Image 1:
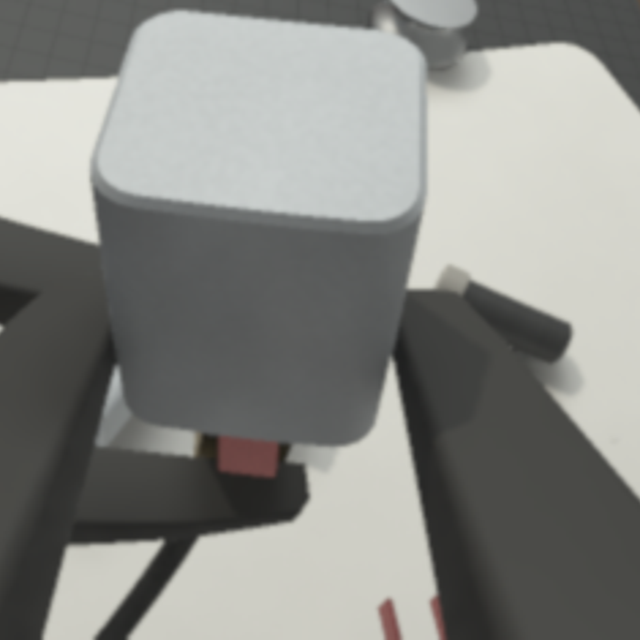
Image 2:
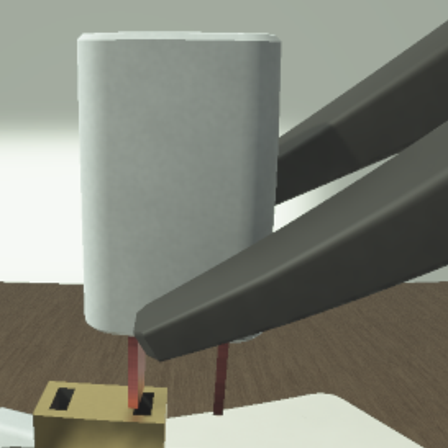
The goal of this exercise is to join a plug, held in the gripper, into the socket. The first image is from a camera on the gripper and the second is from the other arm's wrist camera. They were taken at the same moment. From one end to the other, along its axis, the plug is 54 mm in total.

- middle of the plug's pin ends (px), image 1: (254, 423)
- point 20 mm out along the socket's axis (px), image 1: (281, 256)
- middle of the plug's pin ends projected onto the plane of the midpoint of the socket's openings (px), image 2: (177, 405)
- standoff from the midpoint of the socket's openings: 1 mm
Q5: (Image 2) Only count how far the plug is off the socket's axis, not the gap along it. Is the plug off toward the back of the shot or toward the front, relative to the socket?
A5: Toward the front
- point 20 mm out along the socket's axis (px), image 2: (102, 279)
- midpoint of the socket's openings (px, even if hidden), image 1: (257, 347)
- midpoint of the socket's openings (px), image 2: (102, 401)
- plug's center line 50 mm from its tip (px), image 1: (266, 142)
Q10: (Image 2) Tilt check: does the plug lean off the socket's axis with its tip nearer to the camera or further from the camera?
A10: further
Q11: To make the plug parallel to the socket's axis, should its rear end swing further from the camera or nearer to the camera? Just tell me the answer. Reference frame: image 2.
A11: further
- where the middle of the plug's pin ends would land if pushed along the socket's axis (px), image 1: (254, 425)
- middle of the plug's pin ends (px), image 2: (177, 402)
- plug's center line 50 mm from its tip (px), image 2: (184, 65)
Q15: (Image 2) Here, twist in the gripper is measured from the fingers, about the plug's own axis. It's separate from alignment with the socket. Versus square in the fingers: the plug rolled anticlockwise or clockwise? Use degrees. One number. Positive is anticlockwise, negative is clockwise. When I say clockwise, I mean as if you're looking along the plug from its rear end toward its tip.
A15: -5
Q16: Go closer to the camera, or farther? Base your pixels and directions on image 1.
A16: Farther.
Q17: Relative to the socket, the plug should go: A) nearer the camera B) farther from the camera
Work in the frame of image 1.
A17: B
